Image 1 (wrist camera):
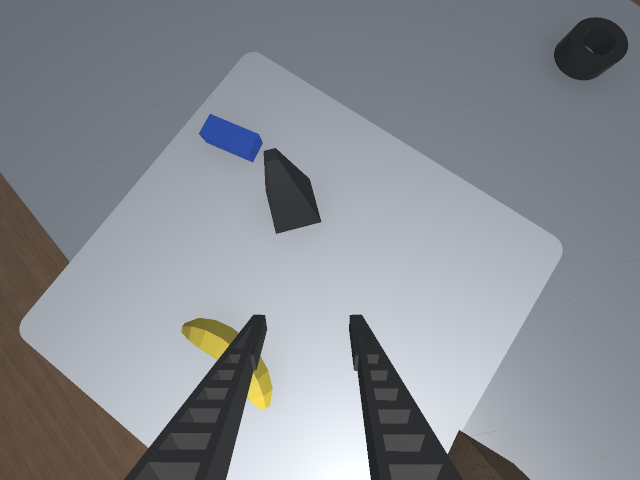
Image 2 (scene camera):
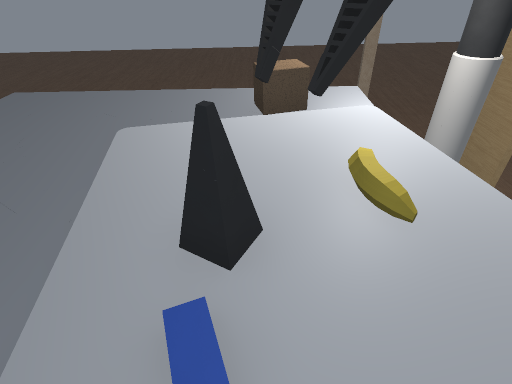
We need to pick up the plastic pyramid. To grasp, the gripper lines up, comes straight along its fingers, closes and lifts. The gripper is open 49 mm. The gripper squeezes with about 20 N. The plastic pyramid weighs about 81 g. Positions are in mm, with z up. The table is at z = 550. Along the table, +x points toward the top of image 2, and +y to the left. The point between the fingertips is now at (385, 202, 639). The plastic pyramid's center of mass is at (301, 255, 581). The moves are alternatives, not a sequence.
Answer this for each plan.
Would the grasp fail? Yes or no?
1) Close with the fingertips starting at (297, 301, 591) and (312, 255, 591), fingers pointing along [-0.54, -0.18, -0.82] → Yes
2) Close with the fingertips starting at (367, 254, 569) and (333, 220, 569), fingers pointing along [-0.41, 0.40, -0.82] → Yes
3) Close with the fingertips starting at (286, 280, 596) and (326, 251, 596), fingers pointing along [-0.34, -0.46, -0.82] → No
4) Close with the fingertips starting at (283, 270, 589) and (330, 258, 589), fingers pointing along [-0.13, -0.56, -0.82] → No
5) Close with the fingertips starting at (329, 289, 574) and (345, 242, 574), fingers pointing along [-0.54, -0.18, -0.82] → Yes
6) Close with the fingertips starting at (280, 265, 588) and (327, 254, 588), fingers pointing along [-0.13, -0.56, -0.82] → No
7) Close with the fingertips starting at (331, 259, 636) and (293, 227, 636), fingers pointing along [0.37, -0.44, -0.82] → No
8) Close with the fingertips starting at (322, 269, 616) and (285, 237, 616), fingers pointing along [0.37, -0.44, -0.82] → No
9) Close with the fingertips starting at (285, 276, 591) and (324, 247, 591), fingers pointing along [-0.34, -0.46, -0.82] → No
